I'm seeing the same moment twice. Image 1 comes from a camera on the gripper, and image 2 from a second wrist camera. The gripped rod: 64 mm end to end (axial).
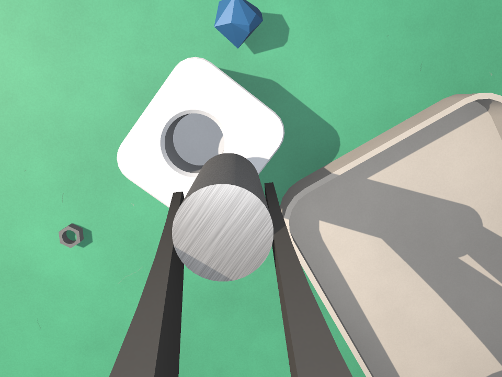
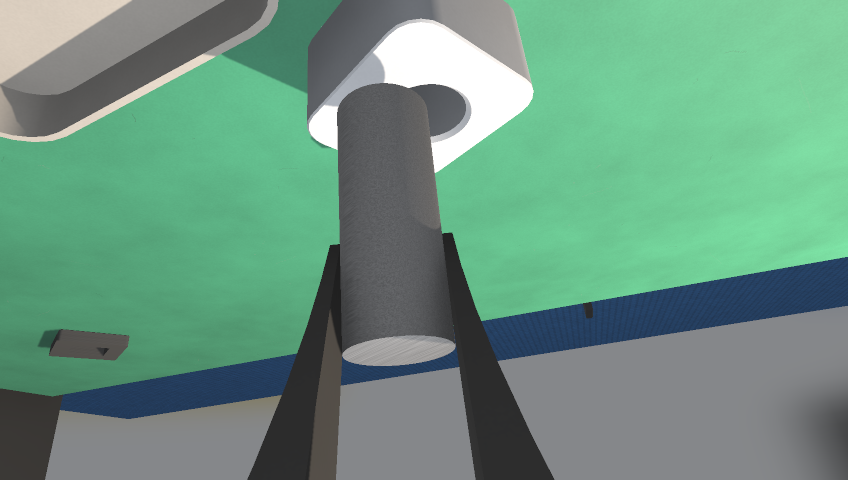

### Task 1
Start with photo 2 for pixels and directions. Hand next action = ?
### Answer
Move the gripped rod 12 mm right and 15 mm away from the camera. Then slide it straight in.

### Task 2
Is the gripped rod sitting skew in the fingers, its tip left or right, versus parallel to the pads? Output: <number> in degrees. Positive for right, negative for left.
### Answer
0
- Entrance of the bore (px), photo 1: (194, 144)
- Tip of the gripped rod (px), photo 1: (228, 184)
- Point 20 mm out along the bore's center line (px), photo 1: (188, 149)
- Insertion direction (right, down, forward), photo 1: [-0.03, -0.19, 0.98]
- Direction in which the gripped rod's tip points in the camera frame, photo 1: [-0.03, -0.19, 0.98]
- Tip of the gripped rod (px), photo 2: (382, 115)
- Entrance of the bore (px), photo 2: (427, 116)
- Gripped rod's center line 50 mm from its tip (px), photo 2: (395, 292)
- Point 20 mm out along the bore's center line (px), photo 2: (433, 171)
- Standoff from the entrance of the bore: 11 mm
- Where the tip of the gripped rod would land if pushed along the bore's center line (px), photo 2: (380, 83)
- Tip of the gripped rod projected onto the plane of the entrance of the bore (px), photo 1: (229, 179)

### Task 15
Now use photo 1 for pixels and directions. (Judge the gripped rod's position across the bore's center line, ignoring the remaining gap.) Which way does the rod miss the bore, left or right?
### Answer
right

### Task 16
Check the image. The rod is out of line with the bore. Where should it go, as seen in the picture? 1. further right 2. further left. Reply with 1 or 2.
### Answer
2
